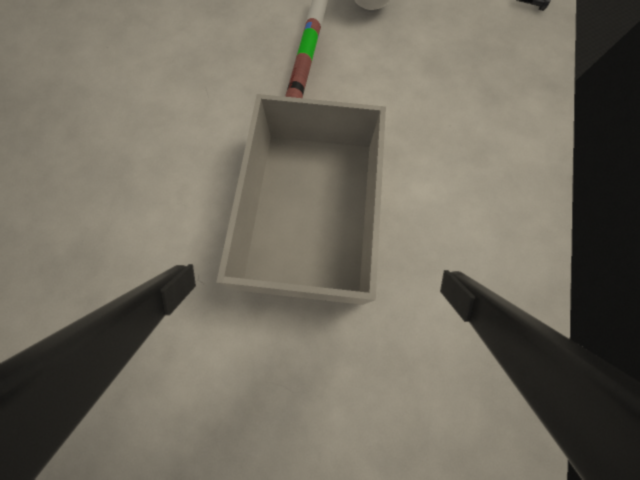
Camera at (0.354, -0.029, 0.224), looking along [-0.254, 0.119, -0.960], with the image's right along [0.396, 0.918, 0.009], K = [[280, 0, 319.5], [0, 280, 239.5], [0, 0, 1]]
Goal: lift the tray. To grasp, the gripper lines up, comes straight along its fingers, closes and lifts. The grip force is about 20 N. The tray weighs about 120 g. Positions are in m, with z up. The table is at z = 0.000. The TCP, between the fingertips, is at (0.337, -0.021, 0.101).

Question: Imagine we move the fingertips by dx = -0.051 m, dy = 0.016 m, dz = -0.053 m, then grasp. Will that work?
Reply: Yes.

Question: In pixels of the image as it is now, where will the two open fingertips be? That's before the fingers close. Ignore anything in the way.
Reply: (229, 210) and (390, 214)
